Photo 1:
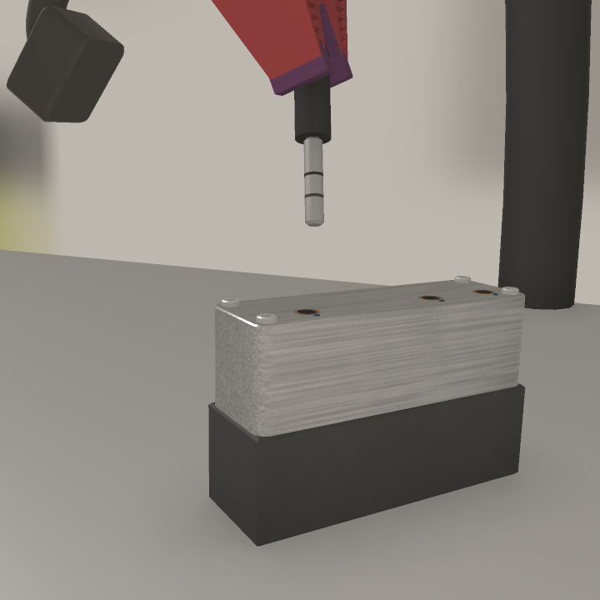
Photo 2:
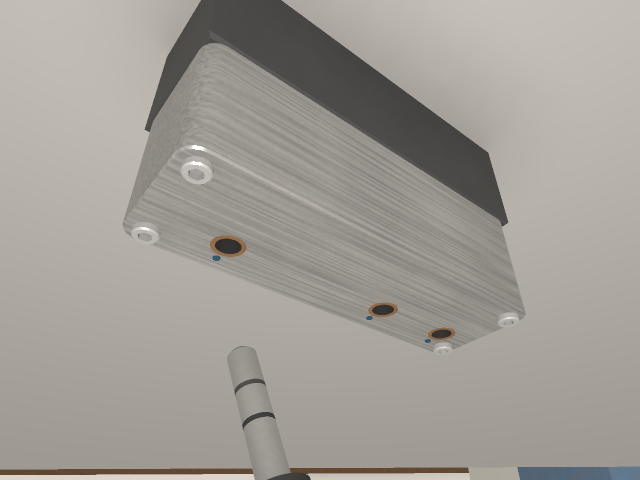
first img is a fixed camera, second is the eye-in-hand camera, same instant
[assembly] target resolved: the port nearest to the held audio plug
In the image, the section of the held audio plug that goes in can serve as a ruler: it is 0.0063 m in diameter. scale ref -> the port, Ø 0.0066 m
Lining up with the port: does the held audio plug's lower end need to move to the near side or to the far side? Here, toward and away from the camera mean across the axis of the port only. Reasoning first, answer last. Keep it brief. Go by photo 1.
Photo 1: tip at (314, 225), port at (307, 311)
Photo 2: tip at (240, 352), port at (228, 246)
Let g be the gap along the axis, d the offset away from photo 1's camera, and s the offset to the right in photo 1
s ≈ 1.8 mm
In photo 1 it looks 28.9 mm out along the axis: 0.97 g + 0.22 d = 28.9
In photo 2 it looks 5.5 mm across the axis (right is positive): 0.83 d + 0.55 s = 5.5
Solving: g = 28.6 mm, d = 5.4 mm
So: near side
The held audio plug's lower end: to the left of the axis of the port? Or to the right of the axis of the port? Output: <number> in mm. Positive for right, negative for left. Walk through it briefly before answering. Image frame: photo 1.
Tip at (314, 225), port at (307, 311)
Gap along the axis ≈ 28.4 mm
Pushed straight in, it lands at (312, 308)
Its miss has a component of 5.4 px right
Scale that way ≈ 2.97 px/mm
Offset = 5.4 / 2.97 = 1.8 mm
So: 1.8
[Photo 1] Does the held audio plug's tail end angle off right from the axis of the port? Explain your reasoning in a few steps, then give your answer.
Tip at (314, 225)
30 mm back along its center line: (313, 138)
If it were straight, that would be at (316, 132)
The difference has a component of 3.5 px left
At about 3.02 px/mm, that's 3.5 / 3.02 = 1.2 mm
Its tail end leans asin(1.2 / 30) = 2° that way, so its tip points right
So: no
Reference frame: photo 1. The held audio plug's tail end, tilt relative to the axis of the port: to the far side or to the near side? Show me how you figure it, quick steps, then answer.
If it were straight, the held audio plug would be seen about 84° from end-on
It's seen about 104° from end-on
Its tail end leans 104 - 84 = 20° to the far side, so its tip points to the near side
So: far side
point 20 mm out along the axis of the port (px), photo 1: (308, 252)
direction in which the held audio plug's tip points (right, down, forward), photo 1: [0.01, 0.99, -0.15]
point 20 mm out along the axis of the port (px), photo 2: (218, 318)
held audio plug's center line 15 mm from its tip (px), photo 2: (256, 414)
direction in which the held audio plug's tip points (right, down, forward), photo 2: [-0.32, -0.66, 0.68]
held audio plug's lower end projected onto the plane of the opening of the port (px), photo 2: (251, 245)
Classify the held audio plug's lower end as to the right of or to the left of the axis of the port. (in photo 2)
right
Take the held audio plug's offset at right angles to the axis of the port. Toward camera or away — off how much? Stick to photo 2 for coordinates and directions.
1.3 mm toward the camera.
